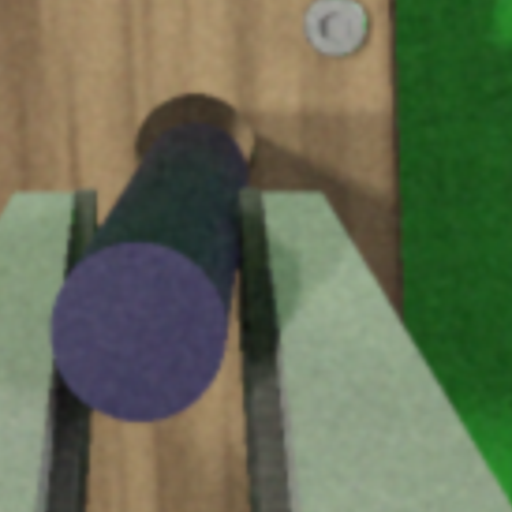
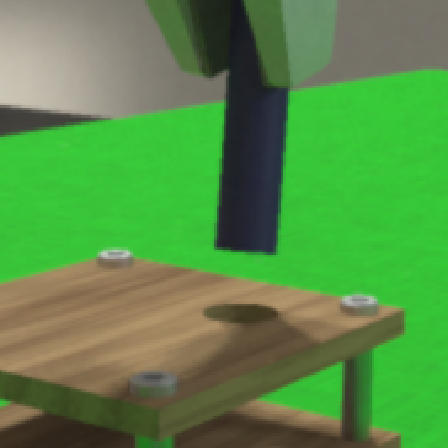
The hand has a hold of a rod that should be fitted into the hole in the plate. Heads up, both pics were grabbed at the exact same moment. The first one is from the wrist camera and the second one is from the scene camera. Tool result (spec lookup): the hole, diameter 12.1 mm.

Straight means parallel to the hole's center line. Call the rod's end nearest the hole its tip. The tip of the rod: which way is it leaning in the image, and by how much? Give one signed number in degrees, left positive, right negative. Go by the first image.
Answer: -3°

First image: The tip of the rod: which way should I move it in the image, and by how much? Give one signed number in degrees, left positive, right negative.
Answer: 3°

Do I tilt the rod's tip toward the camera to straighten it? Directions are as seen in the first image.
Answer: Yes.

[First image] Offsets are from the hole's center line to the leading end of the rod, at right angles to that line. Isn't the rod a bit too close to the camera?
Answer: Yes

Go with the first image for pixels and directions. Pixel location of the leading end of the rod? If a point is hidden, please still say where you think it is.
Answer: (195, 175)

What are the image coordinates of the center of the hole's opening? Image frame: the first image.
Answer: (194, 152)

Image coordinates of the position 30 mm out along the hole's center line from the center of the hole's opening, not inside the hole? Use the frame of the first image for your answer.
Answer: (195, 273)

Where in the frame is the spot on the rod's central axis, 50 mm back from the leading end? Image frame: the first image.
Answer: (147, 307)

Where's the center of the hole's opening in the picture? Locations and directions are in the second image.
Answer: (240, 312)

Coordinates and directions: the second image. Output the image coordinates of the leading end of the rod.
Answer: (245, 251)

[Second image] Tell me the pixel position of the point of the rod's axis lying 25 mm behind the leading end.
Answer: (257, 94)

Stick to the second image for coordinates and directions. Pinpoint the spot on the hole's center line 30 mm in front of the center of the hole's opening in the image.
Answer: (241, 127)

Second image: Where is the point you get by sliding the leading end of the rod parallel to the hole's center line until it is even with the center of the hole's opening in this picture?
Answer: (245, 311)

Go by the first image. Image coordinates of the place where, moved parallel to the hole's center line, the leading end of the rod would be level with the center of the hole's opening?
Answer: (195, 141)

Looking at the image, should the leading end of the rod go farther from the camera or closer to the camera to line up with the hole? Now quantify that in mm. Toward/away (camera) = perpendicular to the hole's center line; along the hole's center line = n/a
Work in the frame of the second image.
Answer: closer, 0.8 mm

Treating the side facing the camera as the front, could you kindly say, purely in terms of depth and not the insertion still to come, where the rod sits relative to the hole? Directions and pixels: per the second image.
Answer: Behind it

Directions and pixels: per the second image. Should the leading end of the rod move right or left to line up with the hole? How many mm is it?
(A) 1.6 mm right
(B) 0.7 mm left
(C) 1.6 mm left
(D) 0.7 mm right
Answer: B

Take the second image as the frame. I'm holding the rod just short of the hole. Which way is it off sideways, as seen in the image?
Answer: Right.
